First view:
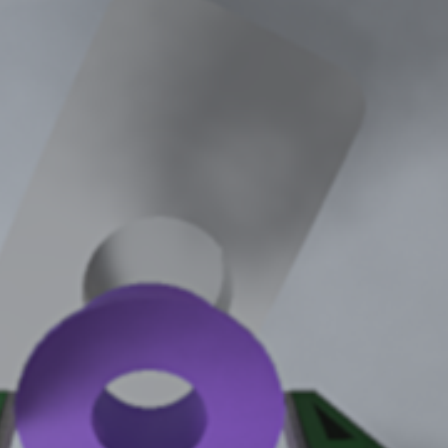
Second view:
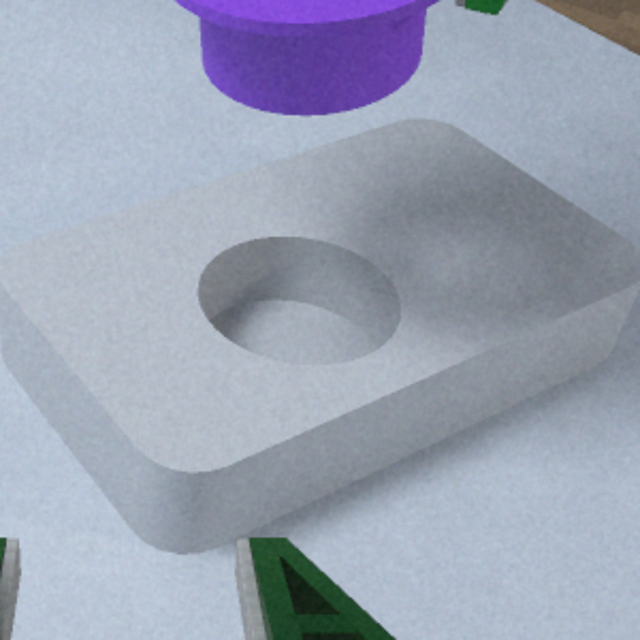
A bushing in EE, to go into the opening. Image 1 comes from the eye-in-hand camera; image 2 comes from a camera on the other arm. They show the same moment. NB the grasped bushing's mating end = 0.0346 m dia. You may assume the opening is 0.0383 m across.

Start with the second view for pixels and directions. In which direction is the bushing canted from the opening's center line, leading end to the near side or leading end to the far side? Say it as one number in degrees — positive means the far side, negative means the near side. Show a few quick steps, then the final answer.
If it were straight, the bushing would be seen about 64° from end-on
It's seen about 57° from end-on
Its rear end leans 64 - 57 = 7° to the near side, so its leading end points to the far side
=> 7
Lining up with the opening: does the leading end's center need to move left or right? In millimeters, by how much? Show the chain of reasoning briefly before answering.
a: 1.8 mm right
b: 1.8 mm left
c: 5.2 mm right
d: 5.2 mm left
Leading end at (310, 50), opening at (299, 296)
Gap along the axis ≈ 47.9 mm
Pushed straight in, it lands at (272, 286)
Its miss has a component of 28.0 px left
Scale that way ≈ 5.34 px/mm
Offset = 28.0 / 5.34 = 5.2 mm
=> c
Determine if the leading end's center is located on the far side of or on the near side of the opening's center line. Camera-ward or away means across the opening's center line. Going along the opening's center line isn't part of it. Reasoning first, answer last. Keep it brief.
The second view: leading end at (310, 50), opening at (299, 296)
The first view: leading end at (149, 363), opening at (158, 291)
Let g be the gap along the axis, d the offset away from the second view's camera, and s the offset to the right in the second view
s ≈ -5.3 mm
In the second view it looks 38.7 mm out along the axis: 0.79 g + 0.61 d + 0.01 s = 38.7
In the first view it looks 12.9 mm out along the axis: 0.29 g - 0.95 d - 0.11 s = 12.9
Solving: g = 47.8 mm, d = 1.6 mm
=> far side
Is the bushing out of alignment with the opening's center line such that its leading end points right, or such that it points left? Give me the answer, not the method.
right
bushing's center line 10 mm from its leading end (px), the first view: (149, 392)
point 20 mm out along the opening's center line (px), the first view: (165, 316)
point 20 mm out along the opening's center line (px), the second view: (315, 207)
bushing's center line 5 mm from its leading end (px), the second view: (311, 21)
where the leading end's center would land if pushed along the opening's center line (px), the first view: (136, 293)
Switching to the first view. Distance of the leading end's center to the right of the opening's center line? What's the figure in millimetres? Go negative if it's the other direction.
-5.5
